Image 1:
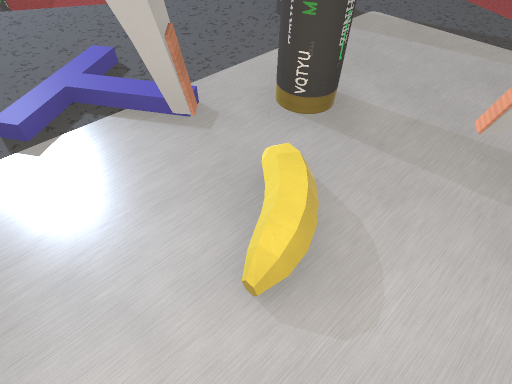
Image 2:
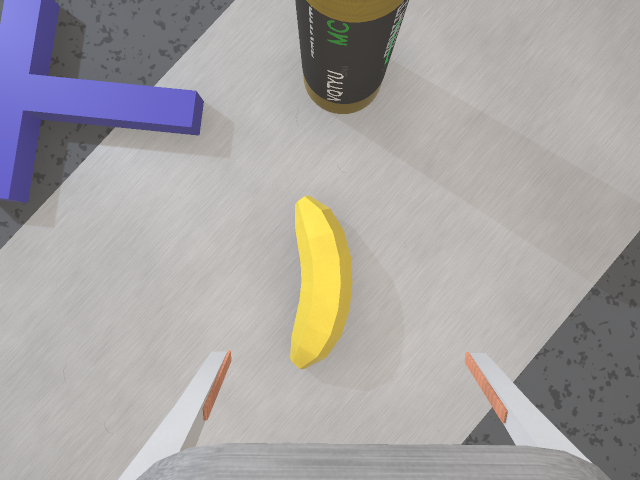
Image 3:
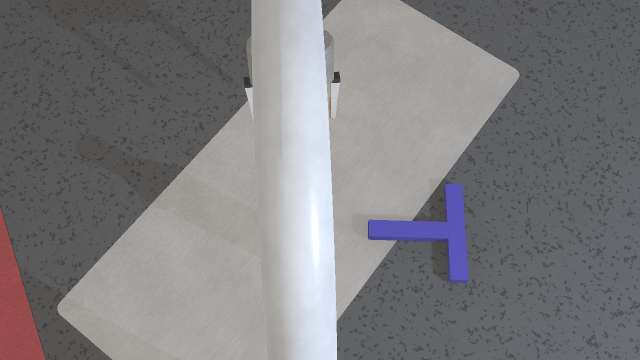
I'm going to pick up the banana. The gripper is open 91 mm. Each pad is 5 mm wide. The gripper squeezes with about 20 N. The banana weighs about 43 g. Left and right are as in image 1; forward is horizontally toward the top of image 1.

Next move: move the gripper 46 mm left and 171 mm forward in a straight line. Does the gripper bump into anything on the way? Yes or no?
Yes
